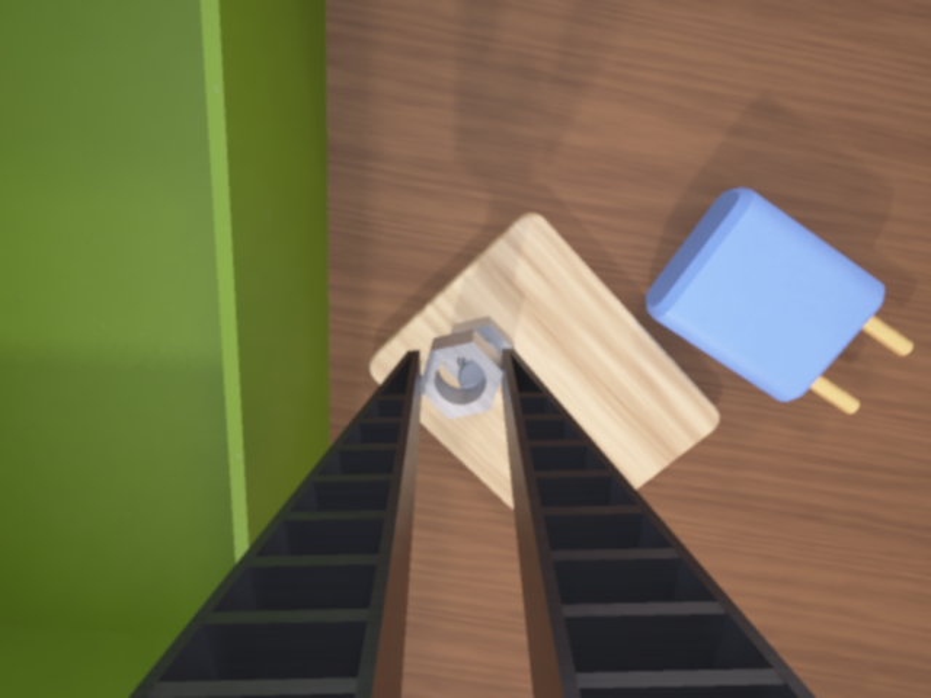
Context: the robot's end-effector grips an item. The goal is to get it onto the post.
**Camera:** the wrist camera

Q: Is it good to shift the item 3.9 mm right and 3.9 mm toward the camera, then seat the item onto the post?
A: Not yet. That move goes the wrong way. Tilt the item's tail end 3° toward the camera, pivoting on its leading end. Move the item 3.9 mm right and 3.9 mm away from the camera. Then slide it straight on.
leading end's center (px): (462, 365)
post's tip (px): (479, 379)
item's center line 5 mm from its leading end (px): (461, 374)
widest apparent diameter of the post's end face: 42 px
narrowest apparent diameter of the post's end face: 39 px
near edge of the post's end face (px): (480, 359)
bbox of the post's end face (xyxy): [458, 360, 500, 399]
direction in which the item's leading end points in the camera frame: [0.05, -0.36, 0.93]
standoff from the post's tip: 1.8 mm
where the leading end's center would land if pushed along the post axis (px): (462, 363)
